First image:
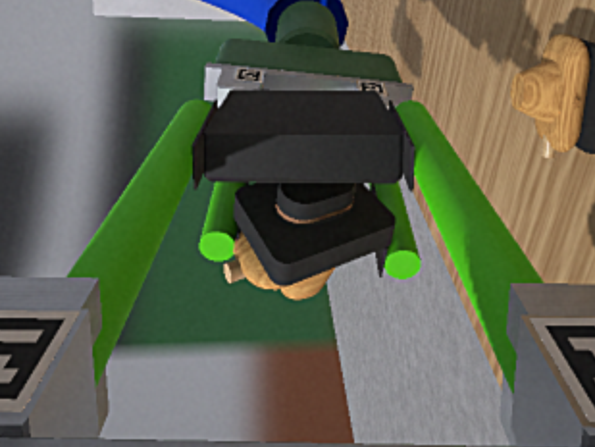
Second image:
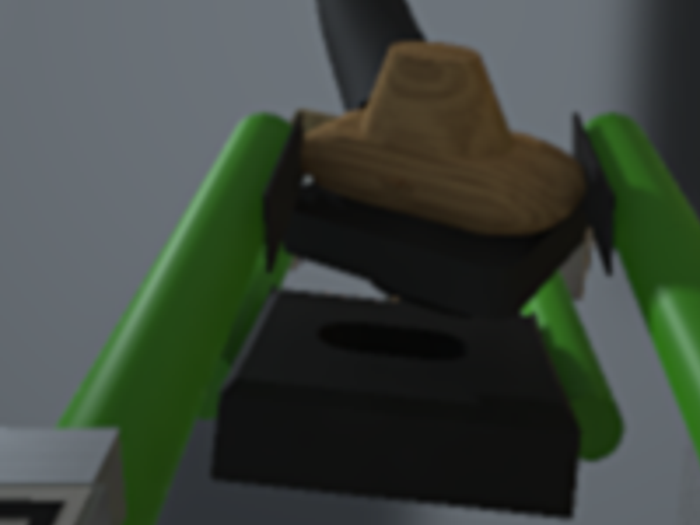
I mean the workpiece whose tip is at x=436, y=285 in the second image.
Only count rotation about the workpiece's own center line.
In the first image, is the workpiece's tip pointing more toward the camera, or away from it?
toward

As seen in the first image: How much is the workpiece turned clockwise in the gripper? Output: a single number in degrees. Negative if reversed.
-30

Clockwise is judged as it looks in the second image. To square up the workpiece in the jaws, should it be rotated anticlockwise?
yes

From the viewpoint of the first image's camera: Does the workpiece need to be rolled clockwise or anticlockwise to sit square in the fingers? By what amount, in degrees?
clockwise, 30 degrees

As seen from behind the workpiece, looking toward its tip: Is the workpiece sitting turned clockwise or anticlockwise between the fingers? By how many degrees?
clockwise, 30 degrees
